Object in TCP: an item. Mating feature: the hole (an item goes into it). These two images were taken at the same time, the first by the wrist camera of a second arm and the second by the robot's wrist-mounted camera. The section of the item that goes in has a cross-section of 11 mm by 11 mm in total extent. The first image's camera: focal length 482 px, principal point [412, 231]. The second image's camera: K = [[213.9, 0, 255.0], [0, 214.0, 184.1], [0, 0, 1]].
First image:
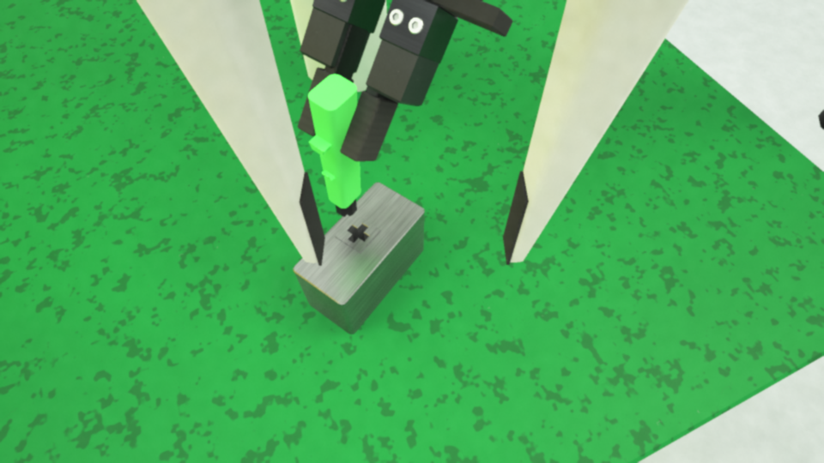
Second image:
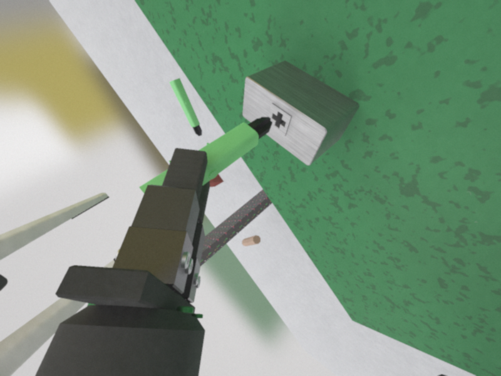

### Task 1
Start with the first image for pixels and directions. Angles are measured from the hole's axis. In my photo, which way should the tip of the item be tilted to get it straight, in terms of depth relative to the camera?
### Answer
Toward the camera
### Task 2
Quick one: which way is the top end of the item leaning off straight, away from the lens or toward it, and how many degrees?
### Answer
Toward the lens, 4°
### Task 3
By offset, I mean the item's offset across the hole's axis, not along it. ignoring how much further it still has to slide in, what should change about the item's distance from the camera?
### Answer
make it closer
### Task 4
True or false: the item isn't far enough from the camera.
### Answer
False
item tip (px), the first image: [347, 212]
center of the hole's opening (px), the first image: [357, 232]
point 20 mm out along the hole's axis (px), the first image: [353, 211]
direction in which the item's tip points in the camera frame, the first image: [-0.06, 0.48, 0.88]
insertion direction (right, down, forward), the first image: [0.01, 0.53, 0.85]
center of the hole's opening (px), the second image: [278, 120]
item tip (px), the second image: [269, 120]
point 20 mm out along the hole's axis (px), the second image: [258, 132]
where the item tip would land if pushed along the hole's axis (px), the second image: [281, 113]
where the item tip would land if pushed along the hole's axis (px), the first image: [349, 225]
